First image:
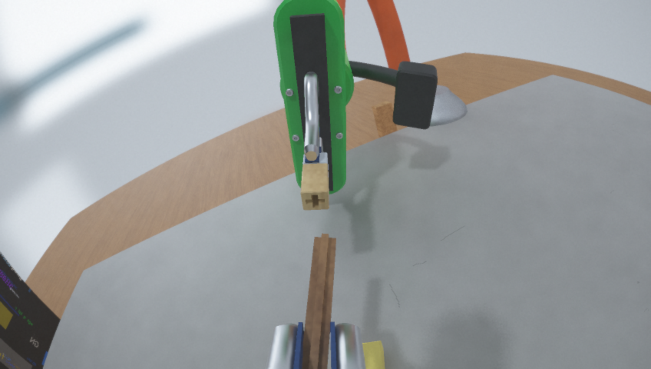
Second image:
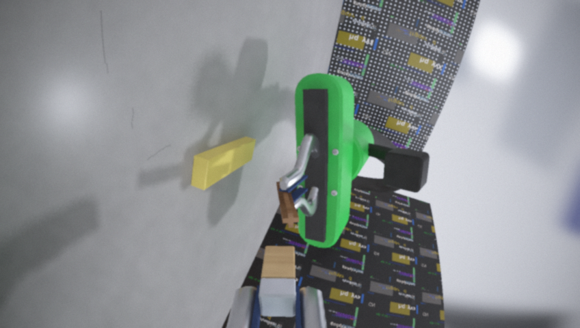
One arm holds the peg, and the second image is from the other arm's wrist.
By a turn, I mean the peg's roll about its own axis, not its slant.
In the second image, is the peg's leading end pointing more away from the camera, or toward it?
Toward

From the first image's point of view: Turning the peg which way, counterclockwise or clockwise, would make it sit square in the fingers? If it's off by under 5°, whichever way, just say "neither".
neither

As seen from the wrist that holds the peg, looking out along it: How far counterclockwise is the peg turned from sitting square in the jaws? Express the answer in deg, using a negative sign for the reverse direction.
0

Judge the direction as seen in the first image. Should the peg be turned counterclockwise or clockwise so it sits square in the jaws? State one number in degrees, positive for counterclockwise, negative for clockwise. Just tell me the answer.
0

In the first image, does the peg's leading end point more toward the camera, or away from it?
Away
